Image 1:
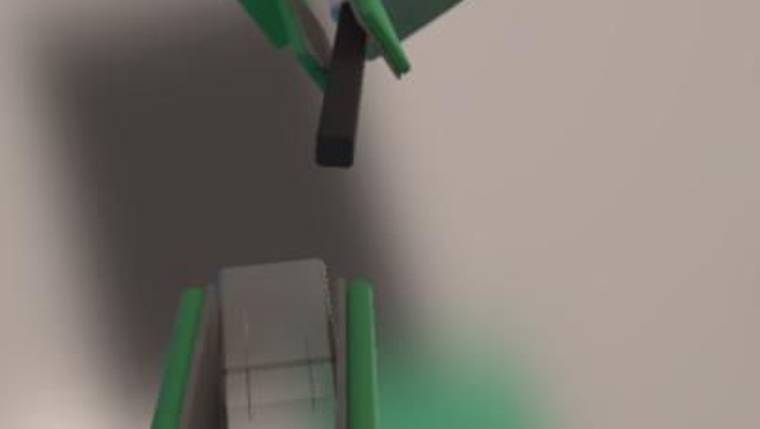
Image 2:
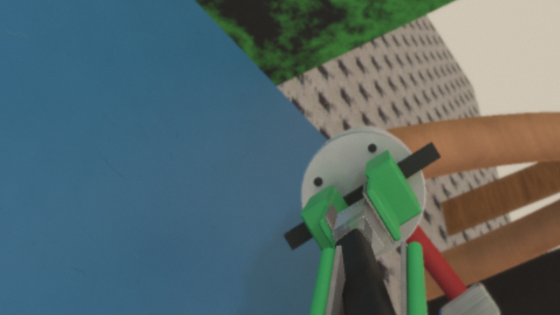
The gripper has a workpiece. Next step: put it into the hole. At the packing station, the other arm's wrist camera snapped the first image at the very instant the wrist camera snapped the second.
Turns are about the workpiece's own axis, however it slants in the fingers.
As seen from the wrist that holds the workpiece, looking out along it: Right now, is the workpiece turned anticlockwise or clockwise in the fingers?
Anticlockwise
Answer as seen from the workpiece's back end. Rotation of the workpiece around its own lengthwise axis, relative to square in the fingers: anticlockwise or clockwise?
Anticlockwise
